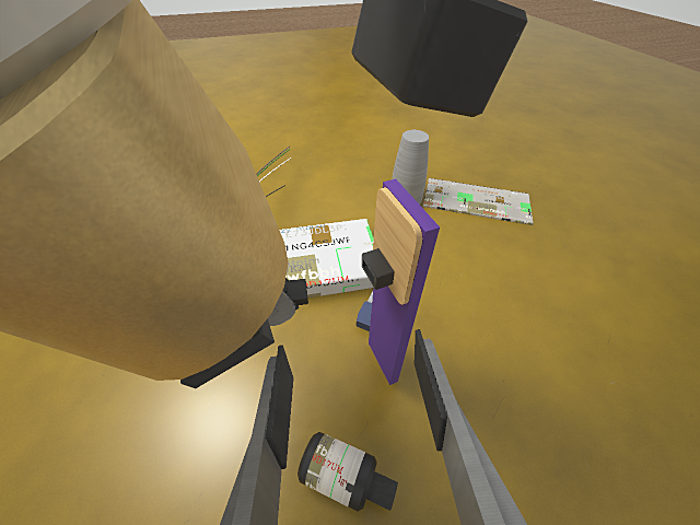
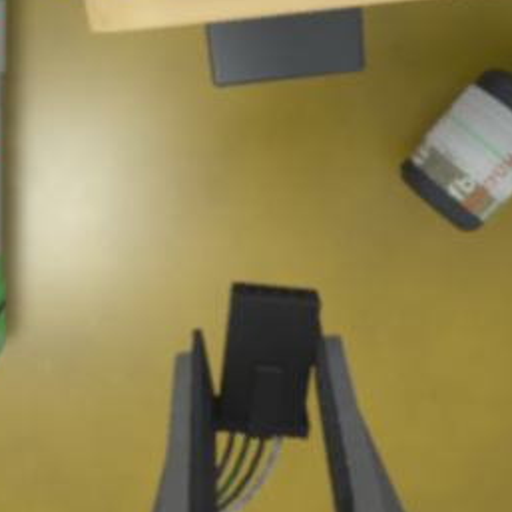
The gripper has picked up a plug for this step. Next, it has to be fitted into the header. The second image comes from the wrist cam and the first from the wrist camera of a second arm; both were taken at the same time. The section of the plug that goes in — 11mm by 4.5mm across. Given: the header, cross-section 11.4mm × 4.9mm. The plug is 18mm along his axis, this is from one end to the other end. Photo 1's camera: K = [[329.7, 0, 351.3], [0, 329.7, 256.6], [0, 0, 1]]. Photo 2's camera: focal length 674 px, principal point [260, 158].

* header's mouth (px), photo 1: [368, 271]
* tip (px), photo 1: [307, 291]
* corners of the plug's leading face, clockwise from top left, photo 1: [305, 278], [307, 298], [308, 304], [306, 284]
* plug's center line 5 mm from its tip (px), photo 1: [295, 292]
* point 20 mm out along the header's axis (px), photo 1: [325, 285]
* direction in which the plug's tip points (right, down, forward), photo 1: [0.98, -0.10, 0.16]
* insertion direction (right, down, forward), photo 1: [0.92, -0.29, 0.27]
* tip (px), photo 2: [275, 291]
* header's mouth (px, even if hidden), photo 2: [286, 73]
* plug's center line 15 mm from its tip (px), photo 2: [261, 400]
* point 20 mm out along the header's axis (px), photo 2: [303, 248]
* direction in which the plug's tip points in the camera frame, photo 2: [0.12, -0.97, -0.22]
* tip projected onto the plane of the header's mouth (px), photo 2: [251, 71]
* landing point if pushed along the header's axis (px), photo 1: [364, 272]
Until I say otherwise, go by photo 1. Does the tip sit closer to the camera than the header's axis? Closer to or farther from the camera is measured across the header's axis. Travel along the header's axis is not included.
no
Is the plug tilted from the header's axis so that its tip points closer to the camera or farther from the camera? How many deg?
closer, 6 deg
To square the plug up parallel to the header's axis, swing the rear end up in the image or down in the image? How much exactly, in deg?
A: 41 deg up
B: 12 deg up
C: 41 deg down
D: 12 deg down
D
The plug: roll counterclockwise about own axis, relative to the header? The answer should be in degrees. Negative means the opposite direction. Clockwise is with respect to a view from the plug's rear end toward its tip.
0
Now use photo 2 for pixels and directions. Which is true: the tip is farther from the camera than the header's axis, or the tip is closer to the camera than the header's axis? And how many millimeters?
farther, 4 mm
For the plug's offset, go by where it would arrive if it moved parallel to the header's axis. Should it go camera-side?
Yes.
